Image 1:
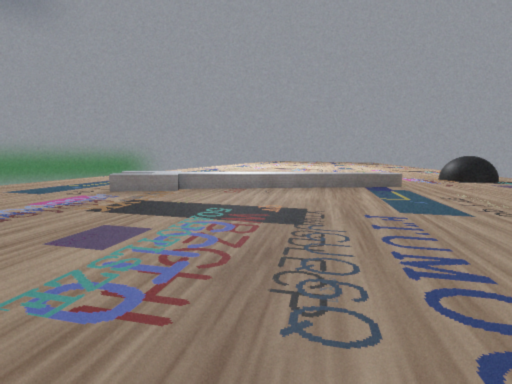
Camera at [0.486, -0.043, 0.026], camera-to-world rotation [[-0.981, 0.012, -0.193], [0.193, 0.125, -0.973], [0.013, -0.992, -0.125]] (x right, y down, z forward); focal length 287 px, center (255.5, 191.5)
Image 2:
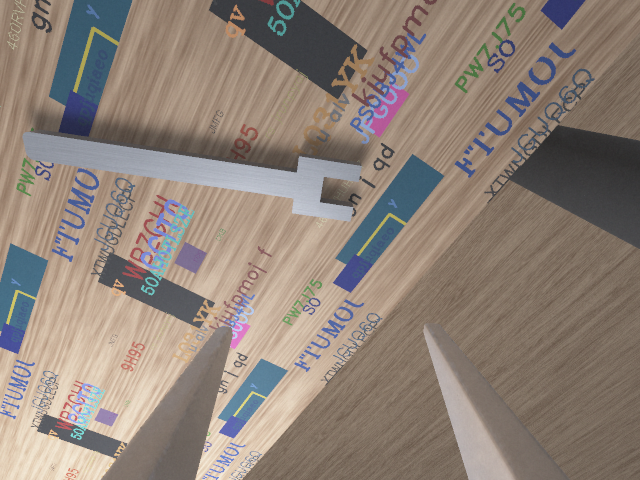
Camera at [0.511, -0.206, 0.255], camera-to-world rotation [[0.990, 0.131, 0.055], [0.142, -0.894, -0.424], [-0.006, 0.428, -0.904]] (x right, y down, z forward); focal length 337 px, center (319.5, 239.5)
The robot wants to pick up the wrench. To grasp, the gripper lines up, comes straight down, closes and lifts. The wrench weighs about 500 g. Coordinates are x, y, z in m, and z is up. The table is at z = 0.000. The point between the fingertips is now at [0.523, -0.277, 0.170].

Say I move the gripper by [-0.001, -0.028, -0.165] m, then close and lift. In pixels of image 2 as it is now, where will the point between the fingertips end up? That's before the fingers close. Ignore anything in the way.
[318, 218]

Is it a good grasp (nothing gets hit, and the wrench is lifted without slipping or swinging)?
No.
